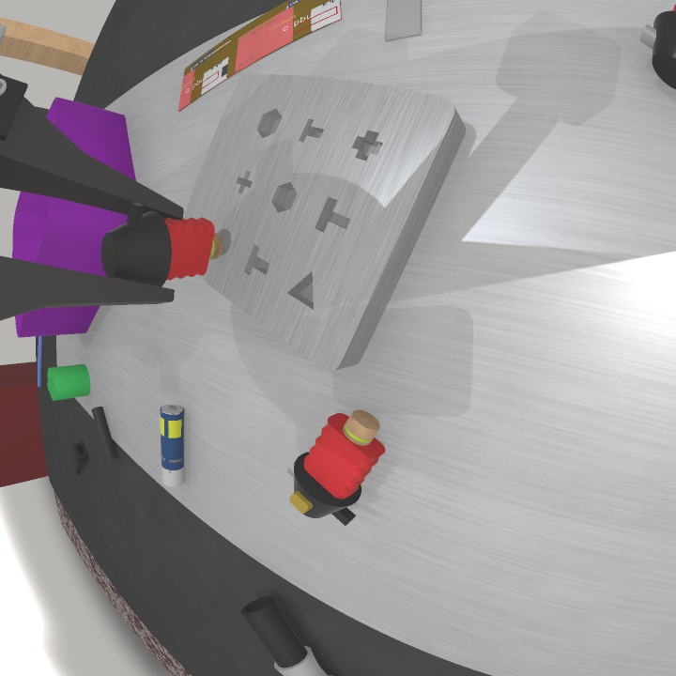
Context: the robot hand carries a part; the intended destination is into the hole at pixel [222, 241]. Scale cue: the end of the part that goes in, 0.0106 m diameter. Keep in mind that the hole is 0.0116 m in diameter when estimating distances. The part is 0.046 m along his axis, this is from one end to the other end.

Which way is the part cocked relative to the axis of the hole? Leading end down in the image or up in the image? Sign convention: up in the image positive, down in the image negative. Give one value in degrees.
9
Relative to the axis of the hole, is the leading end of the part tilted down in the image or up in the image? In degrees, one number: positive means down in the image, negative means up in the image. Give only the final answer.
-9
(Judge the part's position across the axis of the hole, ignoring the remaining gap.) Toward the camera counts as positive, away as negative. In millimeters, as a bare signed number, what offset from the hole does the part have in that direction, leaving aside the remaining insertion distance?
9.9
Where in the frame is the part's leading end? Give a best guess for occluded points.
[215, 245]
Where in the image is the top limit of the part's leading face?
[215, 233]
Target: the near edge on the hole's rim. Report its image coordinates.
[230, 243]
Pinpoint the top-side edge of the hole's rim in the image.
[224, 228]
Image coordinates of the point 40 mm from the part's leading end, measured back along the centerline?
[123, 253]
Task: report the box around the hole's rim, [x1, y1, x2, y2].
[213, 228, 230, 255]
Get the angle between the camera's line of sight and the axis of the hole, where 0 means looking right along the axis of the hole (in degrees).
51 degrees
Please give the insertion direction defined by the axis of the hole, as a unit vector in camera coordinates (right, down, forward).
[0.53, -0.06, 0.84]
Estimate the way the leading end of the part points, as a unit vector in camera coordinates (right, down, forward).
[0.52, -0.22, 0.82]
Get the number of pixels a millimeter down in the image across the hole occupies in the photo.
2.3
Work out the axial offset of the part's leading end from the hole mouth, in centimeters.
1.11 cm
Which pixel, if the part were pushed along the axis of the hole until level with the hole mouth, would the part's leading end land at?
[235, 248]
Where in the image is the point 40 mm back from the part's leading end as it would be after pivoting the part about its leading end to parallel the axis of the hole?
[123, 233]
